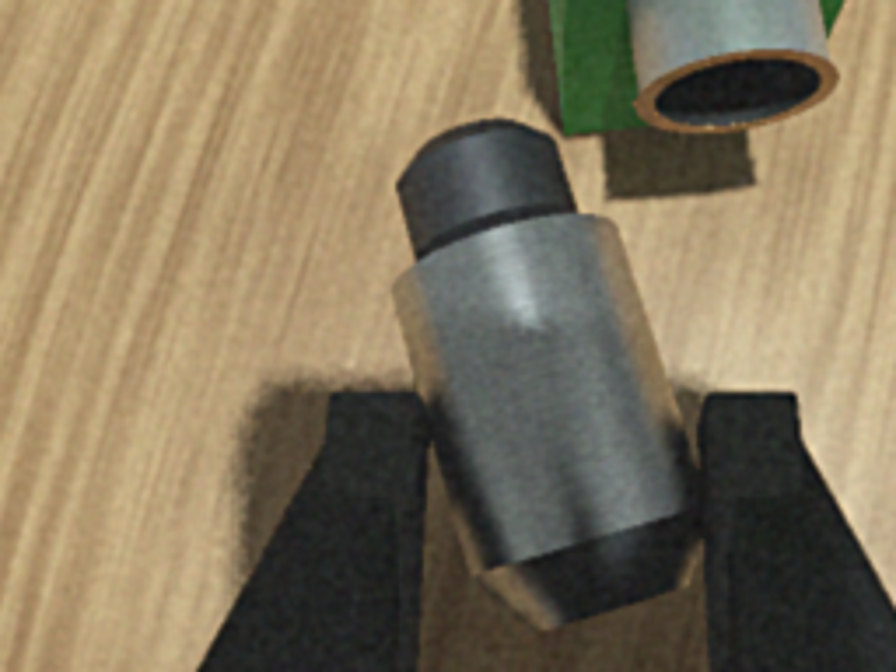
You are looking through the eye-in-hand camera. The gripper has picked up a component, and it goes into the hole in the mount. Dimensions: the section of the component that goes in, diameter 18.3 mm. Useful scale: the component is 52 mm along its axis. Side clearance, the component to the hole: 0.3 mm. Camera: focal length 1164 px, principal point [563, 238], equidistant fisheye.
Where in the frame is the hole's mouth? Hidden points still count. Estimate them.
[738, 93]
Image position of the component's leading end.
[470, 145]
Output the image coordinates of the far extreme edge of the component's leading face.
[479, 164]
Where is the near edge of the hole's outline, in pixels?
[743, 58]
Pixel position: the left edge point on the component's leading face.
[415, 163]
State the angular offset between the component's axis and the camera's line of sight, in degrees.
67.9 degrees
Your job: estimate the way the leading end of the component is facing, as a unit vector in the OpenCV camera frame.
[-0.29, -0.91, 0.28]
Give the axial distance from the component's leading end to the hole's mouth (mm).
2.4 mm
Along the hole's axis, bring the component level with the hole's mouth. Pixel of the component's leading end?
[468, 125]
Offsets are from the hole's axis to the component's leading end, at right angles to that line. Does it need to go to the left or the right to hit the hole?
right
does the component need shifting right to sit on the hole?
yes
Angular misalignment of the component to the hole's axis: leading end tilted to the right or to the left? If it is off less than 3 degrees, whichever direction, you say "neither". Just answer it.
Left
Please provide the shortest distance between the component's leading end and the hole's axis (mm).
30.1 mm
